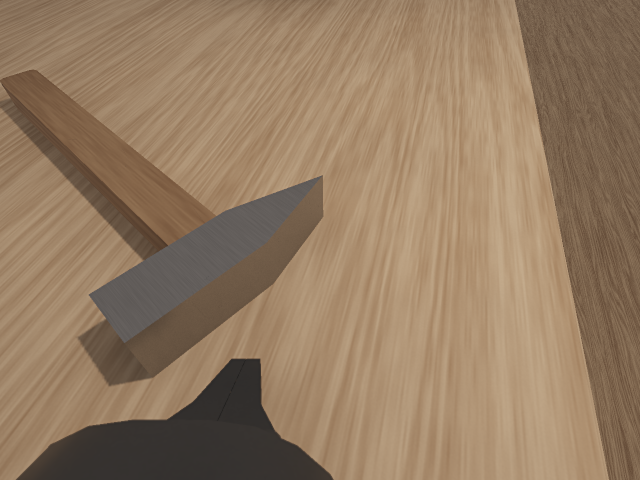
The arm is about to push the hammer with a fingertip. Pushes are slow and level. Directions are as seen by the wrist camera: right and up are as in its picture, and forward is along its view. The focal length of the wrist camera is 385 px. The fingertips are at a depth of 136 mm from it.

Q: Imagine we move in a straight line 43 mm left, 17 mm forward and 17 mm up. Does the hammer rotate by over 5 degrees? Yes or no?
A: Yes

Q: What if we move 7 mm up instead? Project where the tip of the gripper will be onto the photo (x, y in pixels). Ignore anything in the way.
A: [247, 356]
